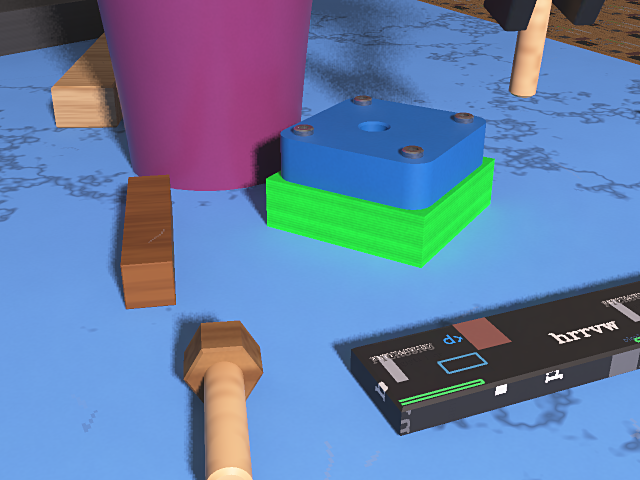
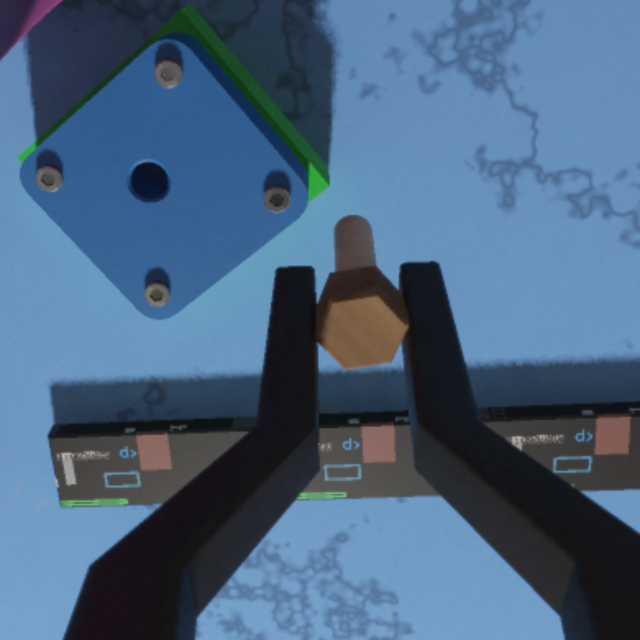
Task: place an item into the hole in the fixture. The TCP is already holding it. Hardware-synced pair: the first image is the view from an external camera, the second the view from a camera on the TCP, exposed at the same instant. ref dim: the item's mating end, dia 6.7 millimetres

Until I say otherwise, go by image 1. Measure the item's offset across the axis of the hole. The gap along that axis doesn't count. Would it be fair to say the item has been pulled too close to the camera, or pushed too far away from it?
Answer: pushed
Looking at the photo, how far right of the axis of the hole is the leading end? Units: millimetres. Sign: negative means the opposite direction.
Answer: 35.6
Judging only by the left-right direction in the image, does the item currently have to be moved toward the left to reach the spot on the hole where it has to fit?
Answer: Yes
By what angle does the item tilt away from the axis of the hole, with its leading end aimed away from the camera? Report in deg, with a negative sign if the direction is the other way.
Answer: 4
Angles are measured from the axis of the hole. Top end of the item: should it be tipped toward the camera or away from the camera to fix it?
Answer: away
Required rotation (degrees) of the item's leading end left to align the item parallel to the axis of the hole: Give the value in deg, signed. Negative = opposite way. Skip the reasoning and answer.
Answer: -3
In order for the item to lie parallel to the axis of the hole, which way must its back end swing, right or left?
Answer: left
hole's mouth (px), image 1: (374, 126)
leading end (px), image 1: (521, 94)
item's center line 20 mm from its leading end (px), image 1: (535, 13)
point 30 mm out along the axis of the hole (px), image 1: (378, 2)
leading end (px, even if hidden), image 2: (352, 230)
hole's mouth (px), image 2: (148, 181)
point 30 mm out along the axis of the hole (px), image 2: (113, 234)
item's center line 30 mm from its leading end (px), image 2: (359, 313)
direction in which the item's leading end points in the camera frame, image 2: [0.05, -0.43, 0.90]
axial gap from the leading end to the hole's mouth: 6.7 mm
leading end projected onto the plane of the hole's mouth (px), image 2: (351, 218)
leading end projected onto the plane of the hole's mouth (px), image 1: (518, 120)
